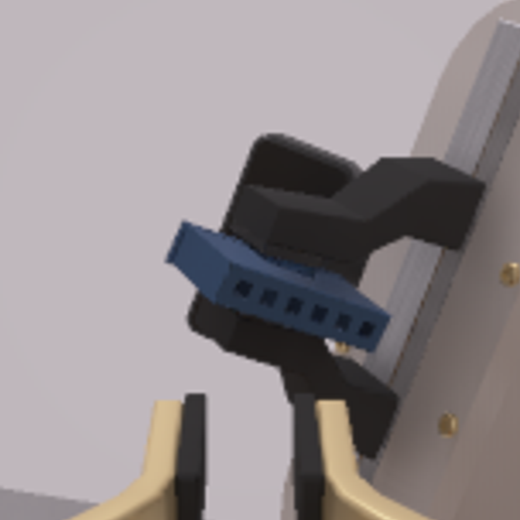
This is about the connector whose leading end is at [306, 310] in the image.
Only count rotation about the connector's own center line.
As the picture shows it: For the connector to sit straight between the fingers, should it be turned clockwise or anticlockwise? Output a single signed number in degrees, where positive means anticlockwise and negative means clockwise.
4
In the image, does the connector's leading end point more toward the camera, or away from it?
Toward
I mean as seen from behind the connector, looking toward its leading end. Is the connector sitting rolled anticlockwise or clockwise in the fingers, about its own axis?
Anticlockwise
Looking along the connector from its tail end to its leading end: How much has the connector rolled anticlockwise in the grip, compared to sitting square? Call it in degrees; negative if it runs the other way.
4
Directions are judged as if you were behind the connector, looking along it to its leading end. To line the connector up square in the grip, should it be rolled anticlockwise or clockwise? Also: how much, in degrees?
4 degrees clockwise
